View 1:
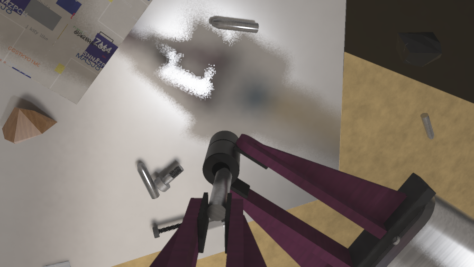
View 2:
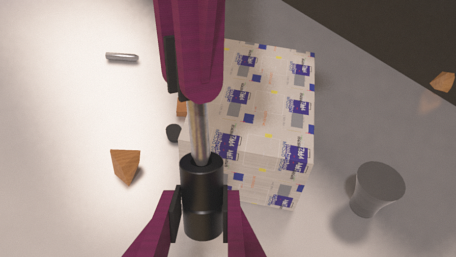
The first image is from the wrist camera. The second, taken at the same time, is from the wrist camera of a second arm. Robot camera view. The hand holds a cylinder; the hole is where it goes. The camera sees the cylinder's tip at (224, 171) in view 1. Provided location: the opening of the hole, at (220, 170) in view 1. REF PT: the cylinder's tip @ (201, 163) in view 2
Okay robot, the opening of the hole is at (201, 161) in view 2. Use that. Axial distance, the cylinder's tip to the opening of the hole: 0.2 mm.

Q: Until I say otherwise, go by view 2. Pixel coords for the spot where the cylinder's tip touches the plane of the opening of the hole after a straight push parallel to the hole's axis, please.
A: (201, 163)

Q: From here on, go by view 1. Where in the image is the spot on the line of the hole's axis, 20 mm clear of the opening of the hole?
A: (217, 188)

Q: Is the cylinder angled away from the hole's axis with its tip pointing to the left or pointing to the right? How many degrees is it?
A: Right, 1°

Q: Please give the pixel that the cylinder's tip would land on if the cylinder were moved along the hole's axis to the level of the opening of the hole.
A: (224, 171)

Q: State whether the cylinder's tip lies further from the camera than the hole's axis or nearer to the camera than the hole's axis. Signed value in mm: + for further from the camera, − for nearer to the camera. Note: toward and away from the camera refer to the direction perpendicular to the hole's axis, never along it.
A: +0.4

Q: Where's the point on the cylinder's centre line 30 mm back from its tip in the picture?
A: (218, 201)

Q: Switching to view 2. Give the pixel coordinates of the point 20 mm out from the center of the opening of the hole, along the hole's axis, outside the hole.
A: (199, 119)

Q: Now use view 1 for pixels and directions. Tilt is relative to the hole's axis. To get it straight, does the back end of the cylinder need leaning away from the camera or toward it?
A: Toward the camera

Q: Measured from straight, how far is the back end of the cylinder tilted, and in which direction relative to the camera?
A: 2°, away from the camera

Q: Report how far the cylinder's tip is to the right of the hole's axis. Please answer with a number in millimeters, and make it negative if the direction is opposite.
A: +2.1

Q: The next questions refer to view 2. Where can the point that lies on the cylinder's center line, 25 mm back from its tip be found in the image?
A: (197, 110)
